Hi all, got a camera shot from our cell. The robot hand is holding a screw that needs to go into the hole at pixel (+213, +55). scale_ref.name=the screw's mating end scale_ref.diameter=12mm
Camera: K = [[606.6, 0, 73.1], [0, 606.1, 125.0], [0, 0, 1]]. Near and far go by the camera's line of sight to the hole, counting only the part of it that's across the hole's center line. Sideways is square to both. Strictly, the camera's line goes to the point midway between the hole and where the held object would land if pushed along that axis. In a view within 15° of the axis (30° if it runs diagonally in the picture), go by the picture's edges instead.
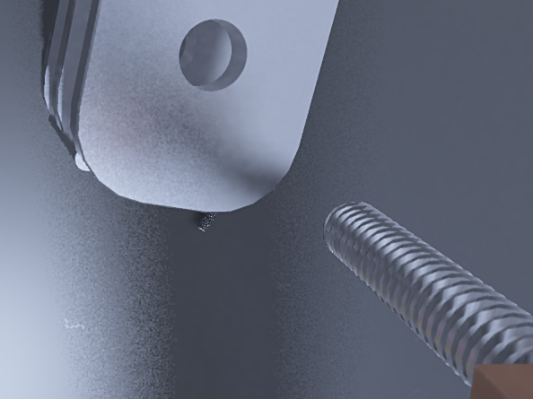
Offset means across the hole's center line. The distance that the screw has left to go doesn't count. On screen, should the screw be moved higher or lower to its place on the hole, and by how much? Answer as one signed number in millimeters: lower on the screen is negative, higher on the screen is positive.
+18 mm
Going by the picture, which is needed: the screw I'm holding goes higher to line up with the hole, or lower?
higher
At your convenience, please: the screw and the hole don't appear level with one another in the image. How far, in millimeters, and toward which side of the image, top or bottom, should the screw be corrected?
Toward the top, 18 mm
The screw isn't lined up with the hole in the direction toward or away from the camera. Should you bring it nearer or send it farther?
Nearer
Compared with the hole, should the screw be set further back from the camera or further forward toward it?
Further forward
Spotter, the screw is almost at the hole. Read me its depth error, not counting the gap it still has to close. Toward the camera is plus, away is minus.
-40 mm
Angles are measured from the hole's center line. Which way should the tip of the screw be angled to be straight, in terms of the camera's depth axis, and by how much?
Toward the camera, 9°
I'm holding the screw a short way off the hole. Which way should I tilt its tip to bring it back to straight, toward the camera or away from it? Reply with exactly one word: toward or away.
toward
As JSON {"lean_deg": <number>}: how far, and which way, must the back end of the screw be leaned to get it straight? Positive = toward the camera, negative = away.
{"lean_deg": -9}
